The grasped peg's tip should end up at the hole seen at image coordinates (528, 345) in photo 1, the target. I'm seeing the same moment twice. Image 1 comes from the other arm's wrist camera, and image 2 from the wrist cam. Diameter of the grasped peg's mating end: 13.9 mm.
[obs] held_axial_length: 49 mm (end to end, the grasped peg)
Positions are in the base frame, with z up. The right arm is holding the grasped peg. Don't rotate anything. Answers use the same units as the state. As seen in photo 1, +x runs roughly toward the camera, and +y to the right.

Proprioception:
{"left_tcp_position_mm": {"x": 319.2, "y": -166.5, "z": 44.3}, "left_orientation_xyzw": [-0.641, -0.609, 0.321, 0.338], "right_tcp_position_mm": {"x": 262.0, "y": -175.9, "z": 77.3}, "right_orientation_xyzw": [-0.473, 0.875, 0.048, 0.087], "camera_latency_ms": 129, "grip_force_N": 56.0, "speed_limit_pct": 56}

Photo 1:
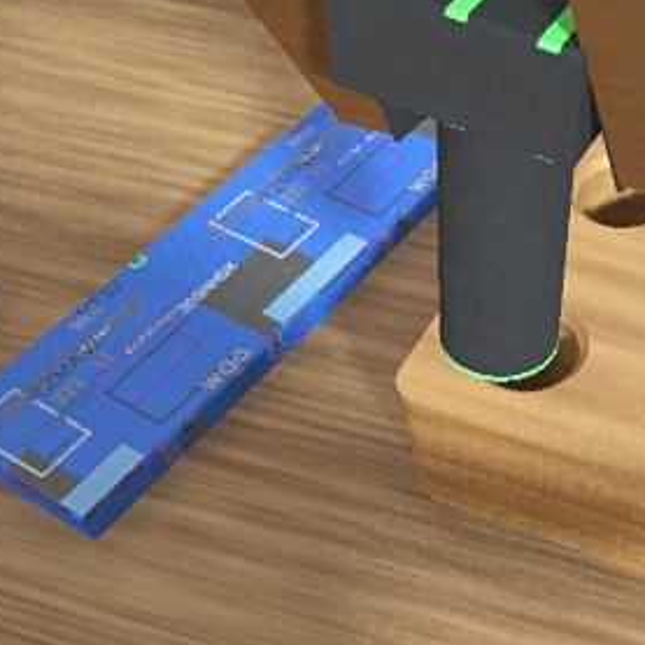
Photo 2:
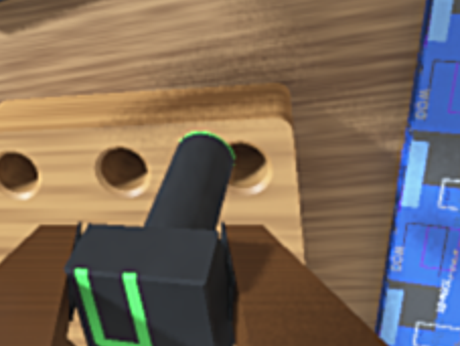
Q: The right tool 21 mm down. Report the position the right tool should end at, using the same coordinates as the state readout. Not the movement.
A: {"x": 262.0, "y": -175.9, "z": 56.3}
